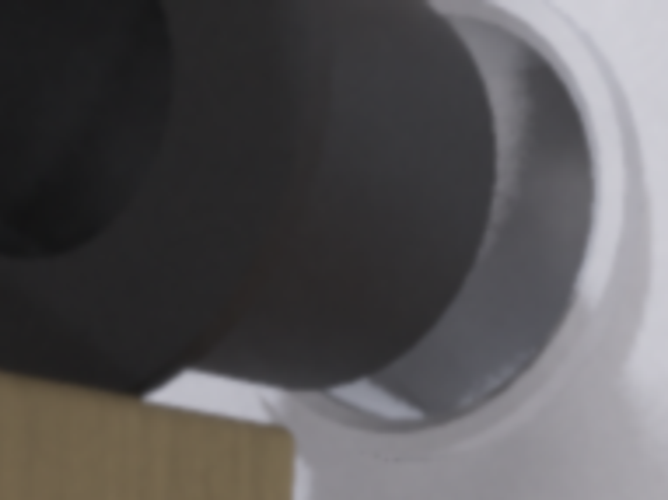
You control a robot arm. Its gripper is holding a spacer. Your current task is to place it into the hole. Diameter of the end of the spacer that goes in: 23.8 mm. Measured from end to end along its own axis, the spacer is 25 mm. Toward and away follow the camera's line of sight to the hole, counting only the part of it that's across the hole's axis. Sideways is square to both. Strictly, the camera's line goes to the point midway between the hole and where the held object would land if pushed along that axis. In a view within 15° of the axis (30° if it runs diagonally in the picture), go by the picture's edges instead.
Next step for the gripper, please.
It's lined up and straight, so slide it straight in.
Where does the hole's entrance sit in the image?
[405, 215]
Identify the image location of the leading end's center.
[317, 186]
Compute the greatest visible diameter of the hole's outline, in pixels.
413
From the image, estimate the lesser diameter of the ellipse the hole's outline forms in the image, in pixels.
335
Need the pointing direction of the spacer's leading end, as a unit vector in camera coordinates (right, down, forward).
[0.59, -0.02, 0.81]
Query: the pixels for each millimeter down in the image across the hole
16.9
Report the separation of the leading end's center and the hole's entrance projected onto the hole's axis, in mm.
9.7
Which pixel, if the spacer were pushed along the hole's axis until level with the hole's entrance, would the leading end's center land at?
[404, 214]
